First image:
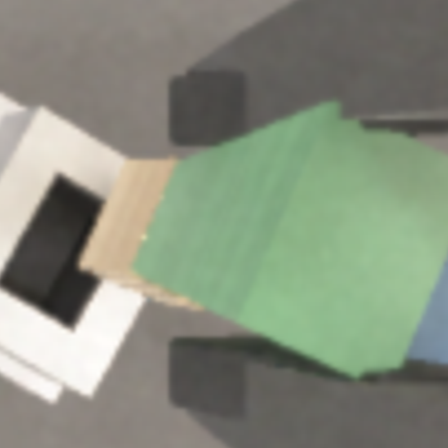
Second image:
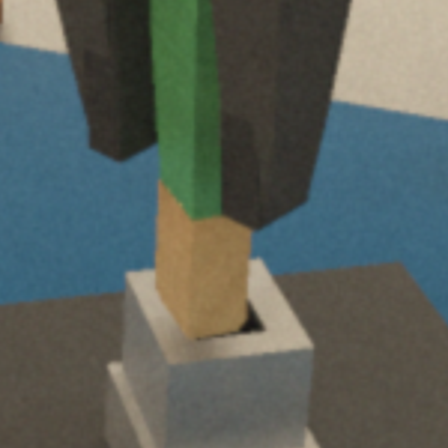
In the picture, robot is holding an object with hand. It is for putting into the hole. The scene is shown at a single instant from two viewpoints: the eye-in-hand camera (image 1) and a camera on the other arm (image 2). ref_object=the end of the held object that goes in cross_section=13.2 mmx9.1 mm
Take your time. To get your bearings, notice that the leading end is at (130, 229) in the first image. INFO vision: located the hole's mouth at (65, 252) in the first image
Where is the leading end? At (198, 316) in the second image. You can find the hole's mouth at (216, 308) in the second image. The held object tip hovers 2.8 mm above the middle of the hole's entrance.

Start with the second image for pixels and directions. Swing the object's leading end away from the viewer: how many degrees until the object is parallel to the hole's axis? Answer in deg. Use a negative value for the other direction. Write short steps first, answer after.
If it were straight, the object would be seen about 58° from end-on
It's seen about 58° from end-on
Its rear end leans 58 - 58 = 0°
Final answer: 0

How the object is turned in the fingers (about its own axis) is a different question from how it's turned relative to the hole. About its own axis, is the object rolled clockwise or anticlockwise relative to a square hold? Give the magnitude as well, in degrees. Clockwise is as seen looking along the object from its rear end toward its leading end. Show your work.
Across its leading end, its midline runs from (174, 320) to (222, 312)
Square in the fingers, that would run from (180, 325) to (216, 307)
So it's rolled about 24° clockwise
Final answer: 24 degrees clockwise

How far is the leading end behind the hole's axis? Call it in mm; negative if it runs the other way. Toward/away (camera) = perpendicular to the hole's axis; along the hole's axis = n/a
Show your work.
The second image: leading end at (198, 316), hole at (216, 308)
The first image: leading end at (130, 229), hole at (65, 252)
Let g be the gap along the axis, d the offset away from the second image's camera, and s the offset to the right in the second image
s ≈ -2.6 mm
In the second image it looks -1.2 mm out along the axis: 0.85 g + 0.53 d = -1.2
In the first image it looks 7.1 mm out along the axis: 0.28 g - 0.64 d - 0.72 s = 7.1
Solving: g = 2.9 mm, d = -6.9 mm
Final answer: -6.9

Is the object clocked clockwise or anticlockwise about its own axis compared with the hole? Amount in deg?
6 degrees anticlockwise

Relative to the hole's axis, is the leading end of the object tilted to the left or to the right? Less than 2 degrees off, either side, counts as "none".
none
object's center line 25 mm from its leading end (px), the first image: (207, 235)
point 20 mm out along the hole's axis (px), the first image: (118, 257)
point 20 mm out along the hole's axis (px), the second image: (224, 192)
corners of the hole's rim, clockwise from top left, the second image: (172, 288), (235, 281), (262, 330), (197, 337)
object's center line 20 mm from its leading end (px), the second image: (205, 196)
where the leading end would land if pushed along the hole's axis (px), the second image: (197, 332)
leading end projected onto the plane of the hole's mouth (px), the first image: (122, 229)
